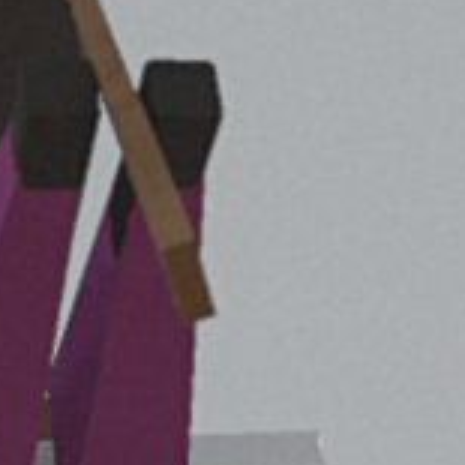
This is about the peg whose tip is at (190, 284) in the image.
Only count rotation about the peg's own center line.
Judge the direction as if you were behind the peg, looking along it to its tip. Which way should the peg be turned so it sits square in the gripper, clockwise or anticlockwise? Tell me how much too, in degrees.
19° anticlockwise
